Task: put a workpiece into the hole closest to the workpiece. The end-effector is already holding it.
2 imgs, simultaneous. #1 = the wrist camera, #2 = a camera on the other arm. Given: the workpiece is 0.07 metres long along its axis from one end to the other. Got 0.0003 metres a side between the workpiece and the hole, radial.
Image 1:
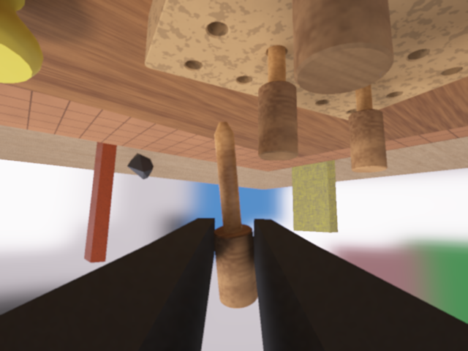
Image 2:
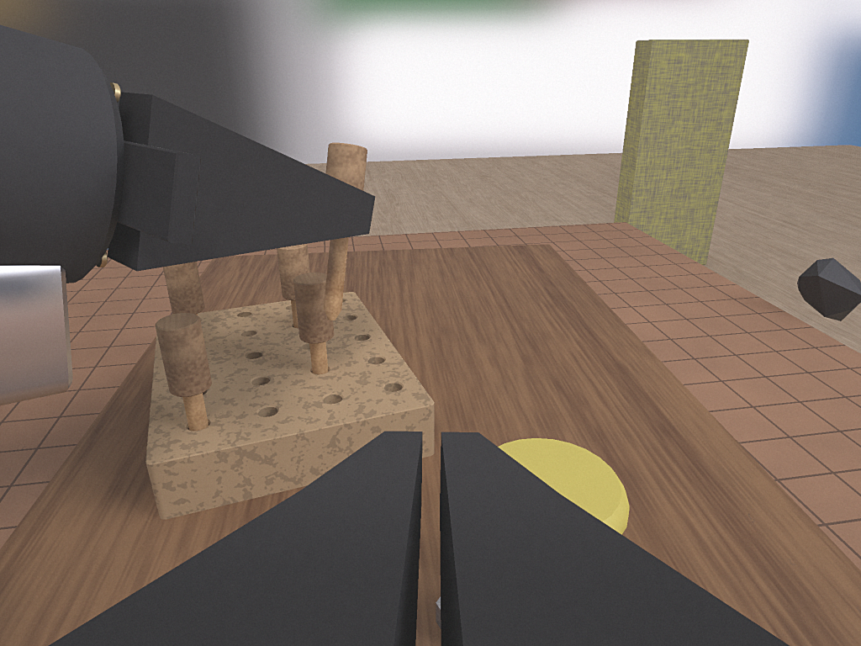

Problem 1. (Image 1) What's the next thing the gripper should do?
Swing the workpiece's rear end 6.9° left and 17.1° towards the camera, pivoting on its tip. Shift the workpiece 2.9 mm left and 4.7 mm towards the camera. Then guide it straight in.
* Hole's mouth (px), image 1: (217, 30)
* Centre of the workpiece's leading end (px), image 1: (223, 122)
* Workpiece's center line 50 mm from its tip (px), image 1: (234, 250)
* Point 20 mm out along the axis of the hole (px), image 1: (216, 79)
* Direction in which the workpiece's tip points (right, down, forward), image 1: [-0.09, -0.99, -0.12]
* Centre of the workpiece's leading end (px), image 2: (331, 319)
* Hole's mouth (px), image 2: (332, 398)
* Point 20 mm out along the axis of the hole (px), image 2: (329, 356)
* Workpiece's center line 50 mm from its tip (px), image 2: (343, 197)
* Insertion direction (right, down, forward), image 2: [0.01, 0.91, 0.42]
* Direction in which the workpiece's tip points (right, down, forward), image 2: [-0.12, 0.98, 0.13]
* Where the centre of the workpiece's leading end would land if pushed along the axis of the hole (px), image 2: (337, 391)
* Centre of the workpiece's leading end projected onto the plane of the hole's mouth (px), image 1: (225, 39)
